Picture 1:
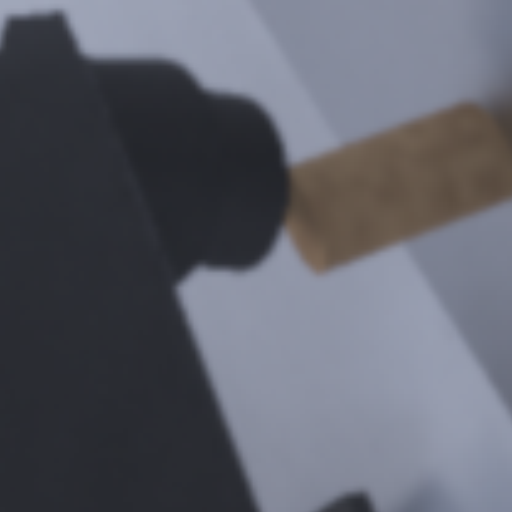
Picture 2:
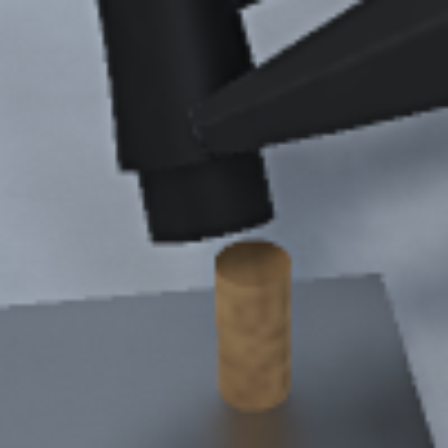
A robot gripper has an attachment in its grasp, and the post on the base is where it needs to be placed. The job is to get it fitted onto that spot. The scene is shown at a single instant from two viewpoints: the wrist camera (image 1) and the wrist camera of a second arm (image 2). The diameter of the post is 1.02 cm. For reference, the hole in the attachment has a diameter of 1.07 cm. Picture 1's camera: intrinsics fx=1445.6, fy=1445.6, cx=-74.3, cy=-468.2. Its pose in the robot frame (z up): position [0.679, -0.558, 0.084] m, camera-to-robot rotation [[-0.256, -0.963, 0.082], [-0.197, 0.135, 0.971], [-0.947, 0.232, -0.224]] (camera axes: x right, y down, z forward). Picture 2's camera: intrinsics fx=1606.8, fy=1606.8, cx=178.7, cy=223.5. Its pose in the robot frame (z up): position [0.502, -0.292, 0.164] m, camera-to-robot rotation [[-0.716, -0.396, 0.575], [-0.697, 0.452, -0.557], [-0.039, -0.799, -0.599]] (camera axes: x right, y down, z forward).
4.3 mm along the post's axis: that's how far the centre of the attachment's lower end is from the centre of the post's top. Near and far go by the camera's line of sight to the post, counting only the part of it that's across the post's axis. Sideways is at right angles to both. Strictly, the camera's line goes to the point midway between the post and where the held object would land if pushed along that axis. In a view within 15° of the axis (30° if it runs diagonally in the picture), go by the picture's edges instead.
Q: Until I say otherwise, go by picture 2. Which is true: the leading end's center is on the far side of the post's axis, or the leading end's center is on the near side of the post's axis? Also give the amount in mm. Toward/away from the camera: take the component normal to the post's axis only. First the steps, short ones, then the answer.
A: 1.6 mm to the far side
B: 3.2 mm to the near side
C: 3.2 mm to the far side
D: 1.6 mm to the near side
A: Picture 2: leading end at (213, 230), post at (252, 262)
Picture 1: leading end at (238, 181), post at (298, 221)
Let g be the gap along the axis, d the offset away from picture 2's camera, and s the offset to the right in picture 2
s ≈ -5.0 mm
In picture 2 it looks 4.3 mm out along the axis: 0.78 g + 0.62 d + 0.01 s = 4.3
In picture 1 it looks 4.1 mm out along the axis: 0.95 g - 0.3 d - 0.1 s = 4.1
Solving: g = 4.3 mm, d = 1.6 mm
So: A
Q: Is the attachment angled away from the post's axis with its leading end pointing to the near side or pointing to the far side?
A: Near side
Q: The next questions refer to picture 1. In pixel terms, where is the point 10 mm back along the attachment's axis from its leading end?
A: (157, 171)
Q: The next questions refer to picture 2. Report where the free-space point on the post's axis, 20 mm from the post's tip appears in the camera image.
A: (250, 136)
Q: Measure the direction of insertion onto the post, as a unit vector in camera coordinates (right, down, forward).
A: [0.04, 0.80, 0.60]
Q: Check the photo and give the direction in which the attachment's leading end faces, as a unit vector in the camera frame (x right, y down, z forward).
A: [0.20, 0.97, 0.12]
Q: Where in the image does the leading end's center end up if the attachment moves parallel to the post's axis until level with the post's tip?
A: (214, 255)
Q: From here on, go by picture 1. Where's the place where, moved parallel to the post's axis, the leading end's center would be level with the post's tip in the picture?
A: (275, 167)
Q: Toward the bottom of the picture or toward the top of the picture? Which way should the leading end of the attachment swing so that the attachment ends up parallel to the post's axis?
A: Up
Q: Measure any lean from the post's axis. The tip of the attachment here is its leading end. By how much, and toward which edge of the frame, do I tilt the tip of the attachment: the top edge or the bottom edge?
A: 19° toward the top edge
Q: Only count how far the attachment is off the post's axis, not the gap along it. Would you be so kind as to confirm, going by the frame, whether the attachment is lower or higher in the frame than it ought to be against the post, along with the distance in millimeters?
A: Higher, 5.3 mm
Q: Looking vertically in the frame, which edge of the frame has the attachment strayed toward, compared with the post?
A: The top edge
